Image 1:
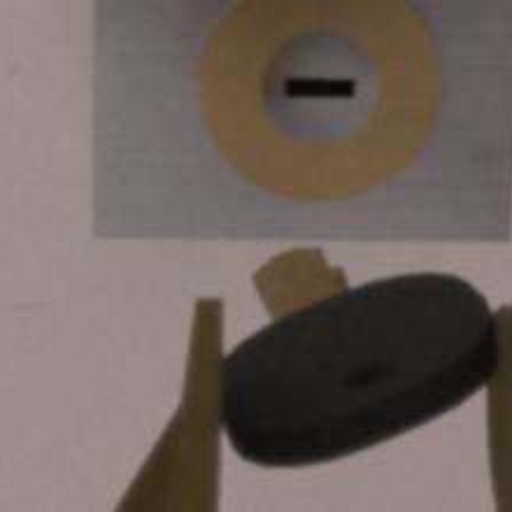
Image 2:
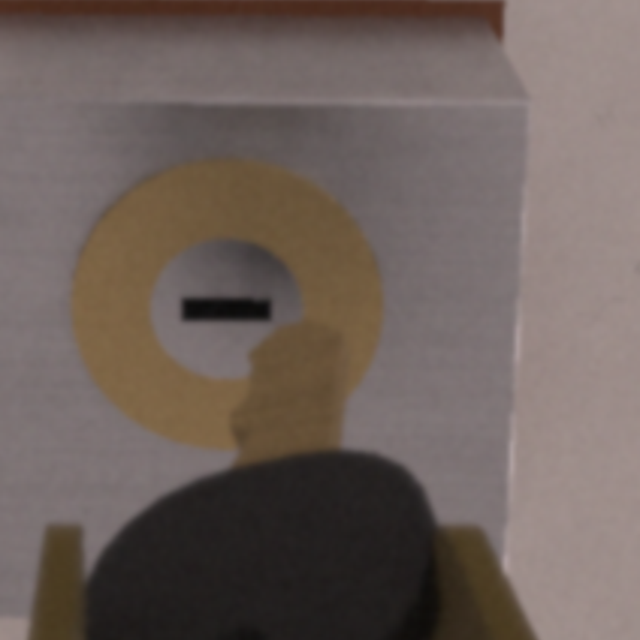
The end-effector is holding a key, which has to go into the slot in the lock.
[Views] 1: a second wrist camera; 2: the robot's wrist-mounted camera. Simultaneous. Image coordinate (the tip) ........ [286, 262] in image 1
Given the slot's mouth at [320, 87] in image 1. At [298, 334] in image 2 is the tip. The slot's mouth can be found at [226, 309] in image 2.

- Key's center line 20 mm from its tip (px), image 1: [328, 323]
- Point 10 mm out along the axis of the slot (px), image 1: [326, 114]
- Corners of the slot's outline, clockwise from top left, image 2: [181, 297], [272, 298], [272, 321], [181, 320]
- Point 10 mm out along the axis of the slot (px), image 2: [227, 355]
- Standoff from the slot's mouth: 27 mm
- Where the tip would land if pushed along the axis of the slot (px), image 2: [283, 209]
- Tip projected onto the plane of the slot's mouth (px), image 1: [275, 166]
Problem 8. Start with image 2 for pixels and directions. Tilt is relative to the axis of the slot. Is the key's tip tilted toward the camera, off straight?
Yes.
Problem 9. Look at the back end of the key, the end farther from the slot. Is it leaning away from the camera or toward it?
Away
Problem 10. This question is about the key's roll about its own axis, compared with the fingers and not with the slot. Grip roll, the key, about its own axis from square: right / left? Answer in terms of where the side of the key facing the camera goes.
Left
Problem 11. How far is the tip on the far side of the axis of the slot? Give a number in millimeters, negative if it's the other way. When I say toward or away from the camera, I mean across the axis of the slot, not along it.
-10
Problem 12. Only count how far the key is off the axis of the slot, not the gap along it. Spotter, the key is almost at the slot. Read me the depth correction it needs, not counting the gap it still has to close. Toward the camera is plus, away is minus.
-10 mm
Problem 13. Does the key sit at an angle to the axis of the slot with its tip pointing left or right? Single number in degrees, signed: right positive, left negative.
8.2
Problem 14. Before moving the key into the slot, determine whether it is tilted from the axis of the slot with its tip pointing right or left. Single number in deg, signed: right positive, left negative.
8.2
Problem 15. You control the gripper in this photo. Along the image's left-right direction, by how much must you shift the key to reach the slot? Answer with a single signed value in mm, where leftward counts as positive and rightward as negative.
+6 mm
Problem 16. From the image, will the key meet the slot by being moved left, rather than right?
Yes
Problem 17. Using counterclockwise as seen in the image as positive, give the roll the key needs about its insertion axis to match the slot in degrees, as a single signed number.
-20.4
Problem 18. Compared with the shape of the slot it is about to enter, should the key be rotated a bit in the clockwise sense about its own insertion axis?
Yes
